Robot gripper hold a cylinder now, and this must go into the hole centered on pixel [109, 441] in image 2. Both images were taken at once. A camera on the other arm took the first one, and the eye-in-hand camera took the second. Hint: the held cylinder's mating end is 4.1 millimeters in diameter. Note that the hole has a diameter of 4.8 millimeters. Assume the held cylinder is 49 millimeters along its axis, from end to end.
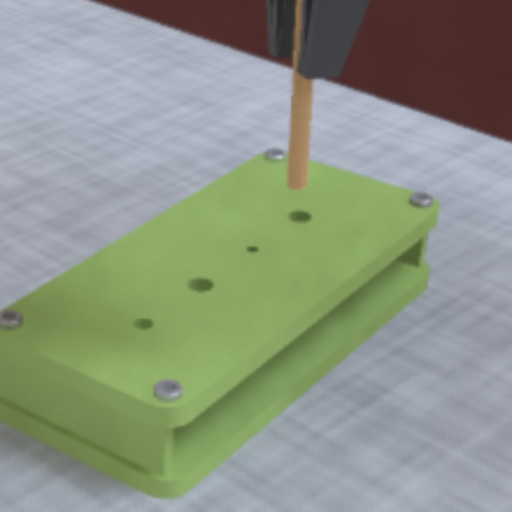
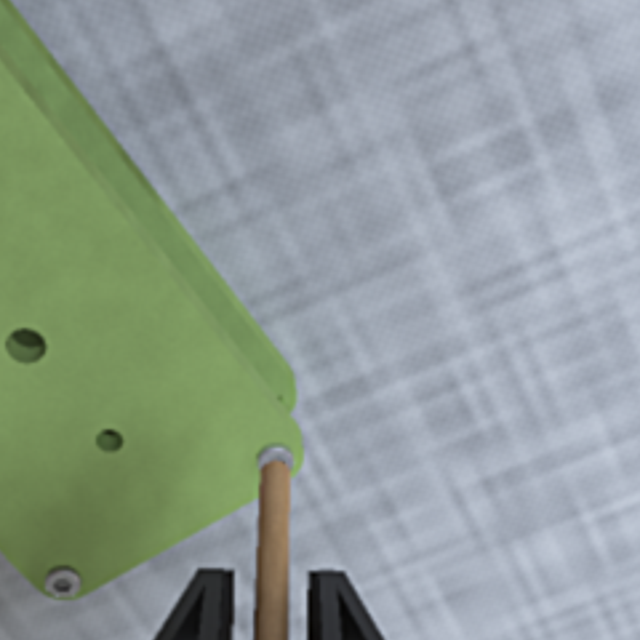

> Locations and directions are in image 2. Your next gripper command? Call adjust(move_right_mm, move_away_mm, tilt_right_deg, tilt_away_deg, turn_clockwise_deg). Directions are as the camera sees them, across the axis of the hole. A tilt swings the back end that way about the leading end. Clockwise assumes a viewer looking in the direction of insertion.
adjust(-25.2, 24.9, 3, 0, 0)
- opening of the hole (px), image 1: (143, 323)
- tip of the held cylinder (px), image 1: (296, 186)
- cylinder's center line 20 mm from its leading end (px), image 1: (302, 92)
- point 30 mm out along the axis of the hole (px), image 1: (144, 209)
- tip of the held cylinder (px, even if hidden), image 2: (275, 471)
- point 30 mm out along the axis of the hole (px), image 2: (97, 549)
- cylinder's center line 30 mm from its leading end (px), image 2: (271, 618)
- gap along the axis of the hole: 44 mm
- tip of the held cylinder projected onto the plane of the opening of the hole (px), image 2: (262, 318)
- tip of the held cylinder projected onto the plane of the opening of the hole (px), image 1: (282, 366)
